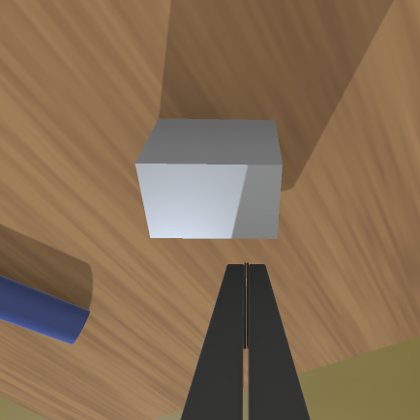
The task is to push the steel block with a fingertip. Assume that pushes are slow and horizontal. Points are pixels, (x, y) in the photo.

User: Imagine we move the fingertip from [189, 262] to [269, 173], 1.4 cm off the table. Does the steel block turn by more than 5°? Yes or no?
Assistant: Yes
